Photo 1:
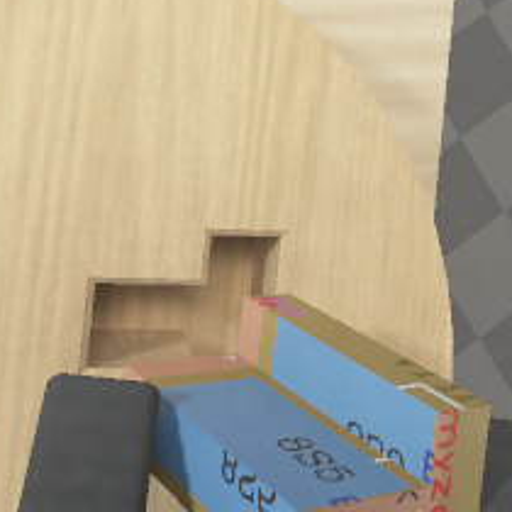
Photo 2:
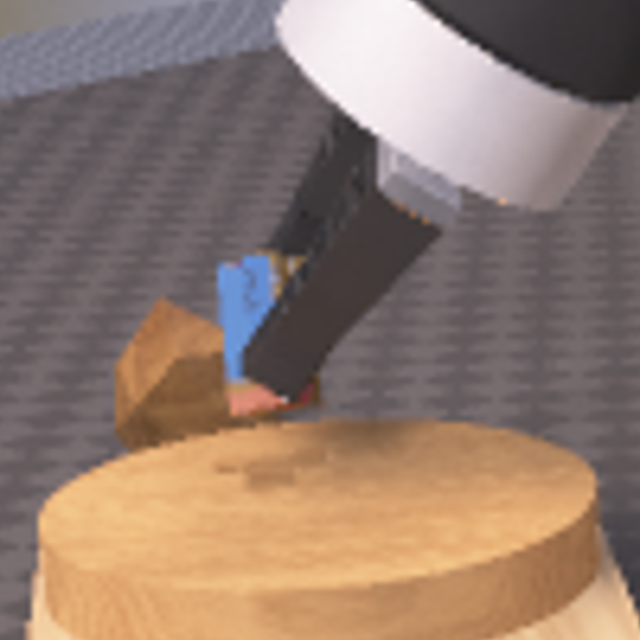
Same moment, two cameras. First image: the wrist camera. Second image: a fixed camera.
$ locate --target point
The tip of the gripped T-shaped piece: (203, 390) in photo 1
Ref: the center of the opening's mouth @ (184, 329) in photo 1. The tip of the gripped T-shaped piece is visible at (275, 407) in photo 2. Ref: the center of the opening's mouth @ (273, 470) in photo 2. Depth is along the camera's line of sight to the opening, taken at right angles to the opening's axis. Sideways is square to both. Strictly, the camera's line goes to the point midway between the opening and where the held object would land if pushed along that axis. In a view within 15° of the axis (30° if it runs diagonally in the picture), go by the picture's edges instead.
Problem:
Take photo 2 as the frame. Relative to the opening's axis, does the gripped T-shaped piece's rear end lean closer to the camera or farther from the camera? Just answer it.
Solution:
Farther
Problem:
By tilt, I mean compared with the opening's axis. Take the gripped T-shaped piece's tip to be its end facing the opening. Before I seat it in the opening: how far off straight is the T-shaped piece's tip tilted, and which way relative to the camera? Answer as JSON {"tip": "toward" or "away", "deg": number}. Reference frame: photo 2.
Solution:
{"tip": "toward", "deg": 19}
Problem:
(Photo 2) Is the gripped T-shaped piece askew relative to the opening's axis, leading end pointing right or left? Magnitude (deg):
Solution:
Right, 1°
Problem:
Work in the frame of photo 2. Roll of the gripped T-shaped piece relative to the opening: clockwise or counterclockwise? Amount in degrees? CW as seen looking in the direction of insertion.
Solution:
Clockwise, 3°
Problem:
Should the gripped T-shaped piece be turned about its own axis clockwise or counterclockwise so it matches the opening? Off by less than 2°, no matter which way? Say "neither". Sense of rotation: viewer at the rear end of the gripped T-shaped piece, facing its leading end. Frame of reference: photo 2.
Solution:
Counterclockwise
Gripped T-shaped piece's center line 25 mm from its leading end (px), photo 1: (344, 502)
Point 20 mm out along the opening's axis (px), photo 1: (214, 401)
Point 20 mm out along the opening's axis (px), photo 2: (265, 379)
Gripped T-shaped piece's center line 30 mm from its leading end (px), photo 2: (262, 265)
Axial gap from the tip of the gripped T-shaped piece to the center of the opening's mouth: 13.8 mm
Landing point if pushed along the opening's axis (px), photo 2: (280, 470)
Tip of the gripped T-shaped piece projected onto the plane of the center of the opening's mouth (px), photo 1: (183, 341)
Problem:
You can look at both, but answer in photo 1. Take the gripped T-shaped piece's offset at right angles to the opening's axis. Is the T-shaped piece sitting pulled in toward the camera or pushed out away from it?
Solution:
Pushed out away from the camera, 1.4 mm.
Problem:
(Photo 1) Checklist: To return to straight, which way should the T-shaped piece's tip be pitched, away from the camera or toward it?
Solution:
The tip should be pitched 9° away from the camera.
